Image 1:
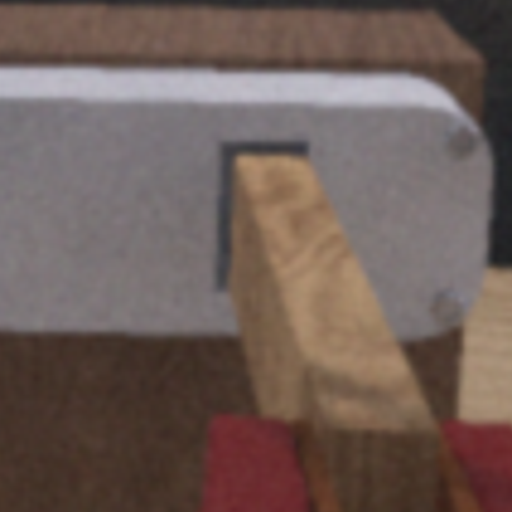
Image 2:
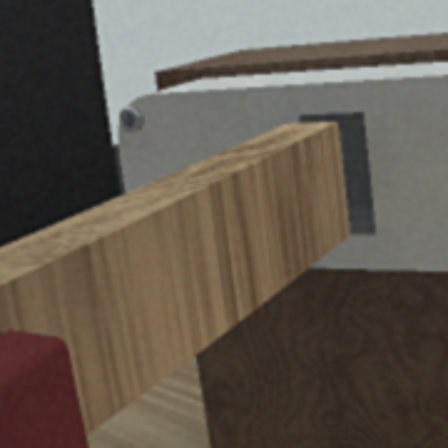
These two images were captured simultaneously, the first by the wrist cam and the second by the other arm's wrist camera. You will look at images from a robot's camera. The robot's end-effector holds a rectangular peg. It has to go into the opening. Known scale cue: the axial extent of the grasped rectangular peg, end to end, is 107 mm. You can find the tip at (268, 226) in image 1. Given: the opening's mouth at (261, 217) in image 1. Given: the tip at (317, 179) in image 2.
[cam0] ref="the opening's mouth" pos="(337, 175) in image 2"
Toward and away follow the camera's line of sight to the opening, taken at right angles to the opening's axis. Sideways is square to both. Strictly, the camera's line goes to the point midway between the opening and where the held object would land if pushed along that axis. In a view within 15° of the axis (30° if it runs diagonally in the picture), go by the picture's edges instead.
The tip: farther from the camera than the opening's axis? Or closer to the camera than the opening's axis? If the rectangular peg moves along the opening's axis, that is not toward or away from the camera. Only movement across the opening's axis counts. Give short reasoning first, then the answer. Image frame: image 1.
Image 1: tip at (268, 226), opening at (261, 217)
Image 2: tip at (317, 179), opening at (337, 175)
Let g be the gap along the axis, d the offset away from image 1's camera, and s the offset to the right in image 1
s ≈ 0.6 mm
In image 1 it looks 1.5 mm out along the axis: 0.3 g + 0.95 d = 1.5
In image 2 it looks 3.7 mm out along the axis: 0.45 g + 0.1 d - 0.88 s = 3.7
Solving: g = 9.7 mm, d = -1.5 mm
=> closer
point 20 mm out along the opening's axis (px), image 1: (274, 255)
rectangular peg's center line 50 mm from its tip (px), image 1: (307, 337)
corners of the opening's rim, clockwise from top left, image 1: (220, 140), (310, 142), (301, 293), (214, 292)
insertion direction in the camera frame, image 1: [0.00, -0.25, 0.97]
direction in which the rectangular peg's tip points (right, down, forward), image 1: [0.00, -0.25, 0.97]
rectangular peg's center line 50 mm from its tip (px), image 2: (180, 261)
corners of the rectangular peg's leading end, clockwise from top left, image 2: (285, 124), (338, 121), (350, 235), (298, 234)
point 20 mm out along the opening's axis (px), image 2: (295, 201)
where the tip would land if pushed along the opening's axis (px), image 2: (336, 168)
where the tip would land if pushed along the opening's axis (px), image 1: (262, 208)
